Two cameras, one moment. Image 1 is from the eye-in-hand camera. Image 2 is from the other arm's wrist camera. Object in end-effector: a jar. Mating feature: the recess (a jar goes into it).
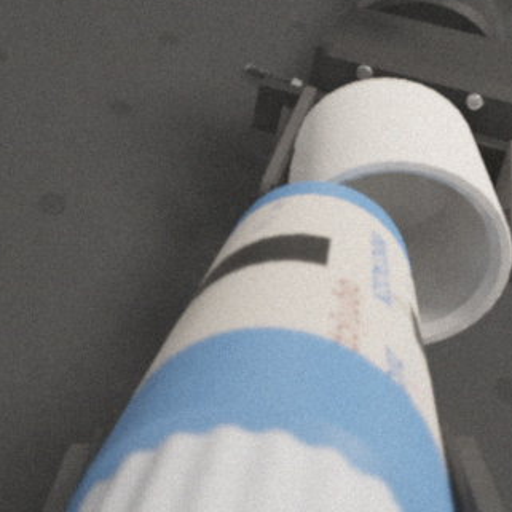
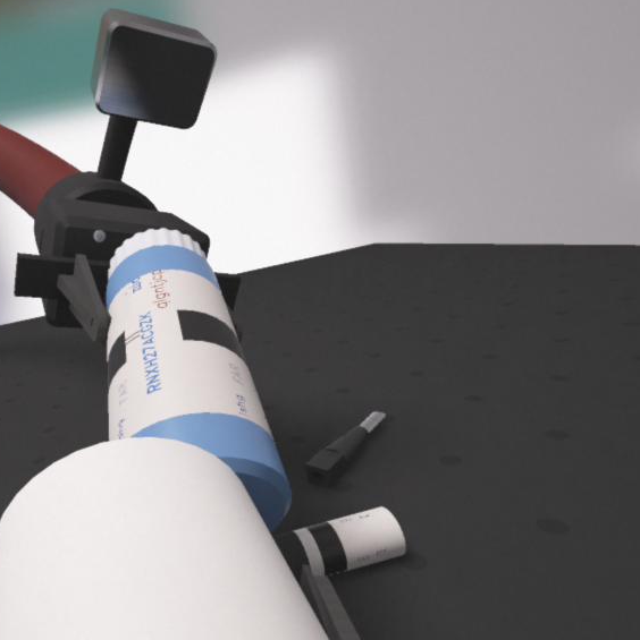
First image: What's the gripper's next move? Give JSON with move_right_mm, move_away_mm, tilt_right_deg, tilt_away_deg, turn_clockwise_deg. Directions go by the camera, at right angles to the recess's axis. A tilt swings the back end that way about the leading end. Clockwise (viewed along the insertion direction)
{"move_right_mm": 17.6, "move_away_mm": 2.5, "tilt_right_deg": 2, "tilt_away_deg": 18, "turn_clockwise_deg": 0}
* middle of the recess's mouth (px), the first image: [394, 259]
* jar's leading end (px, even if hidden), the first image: [317, 268]
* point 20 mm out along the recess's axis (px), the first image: [402, 322]
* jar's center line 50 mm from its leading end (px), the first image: [293, 392]
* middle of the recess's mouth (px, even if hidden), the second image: [128, 547]
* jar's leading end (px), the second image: [203, 520]
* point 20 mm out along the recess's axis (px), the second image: [115, 481]
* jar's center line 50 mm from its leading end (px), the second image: [174, 364]
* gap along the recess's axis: 6 mm
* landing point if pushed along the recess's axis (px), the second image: [211, 541]
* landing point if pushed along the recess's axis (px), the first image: [317, 251]
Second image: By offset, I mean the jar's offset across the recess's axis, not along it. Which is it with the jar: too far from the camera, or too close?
Too far from the camera, 6 mm.
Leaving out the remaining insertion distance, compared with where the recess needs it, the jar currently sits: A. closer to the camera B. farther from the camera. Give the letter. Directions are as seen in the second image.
B
